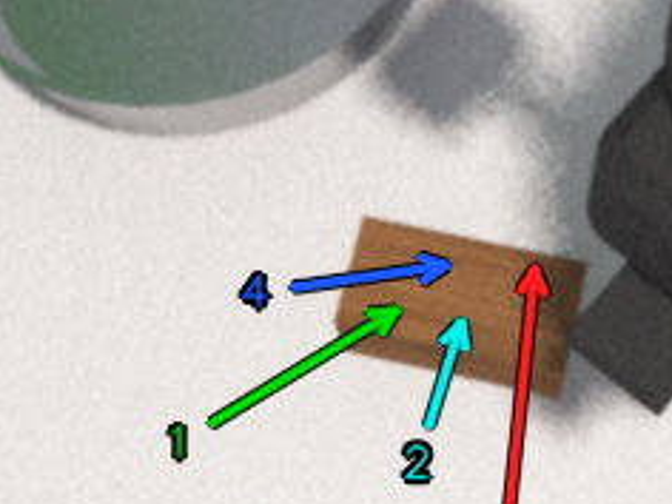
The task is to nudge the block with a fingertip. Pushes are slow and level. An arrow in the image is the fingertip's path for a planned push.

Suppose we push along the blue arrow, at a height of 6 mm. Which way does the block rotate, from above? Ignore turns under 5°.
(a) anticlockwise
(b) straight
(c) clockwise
c
